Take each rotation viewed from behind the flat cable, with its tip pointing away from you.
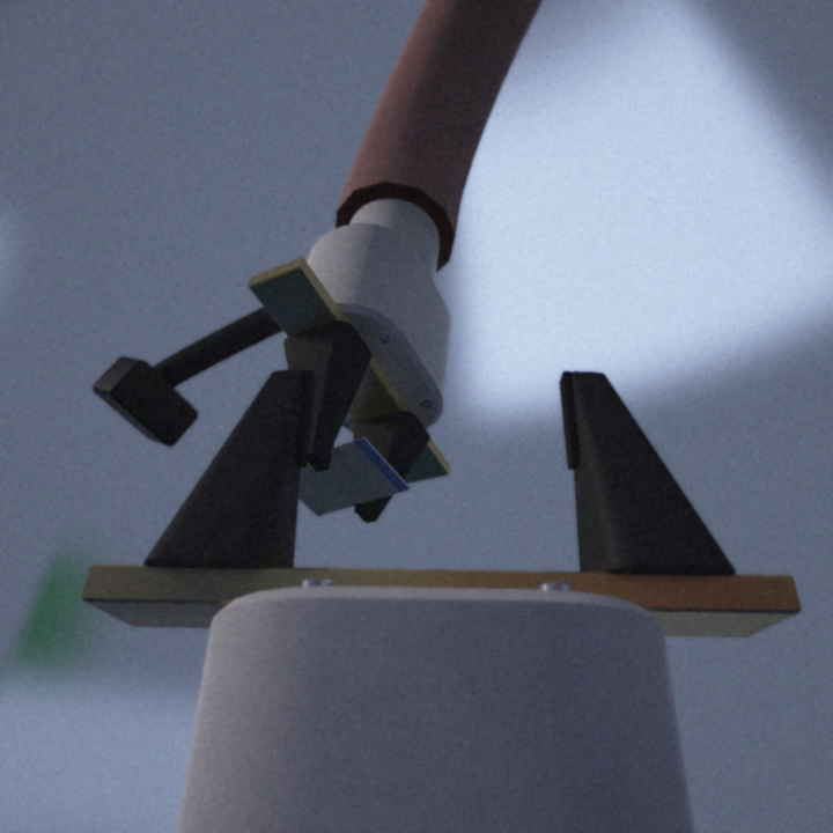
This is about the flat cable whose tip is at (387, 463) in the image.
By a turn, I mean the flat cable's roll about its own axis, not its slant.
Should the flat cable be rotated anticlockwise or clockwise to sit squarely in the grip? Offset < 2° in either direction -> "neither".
clockwise
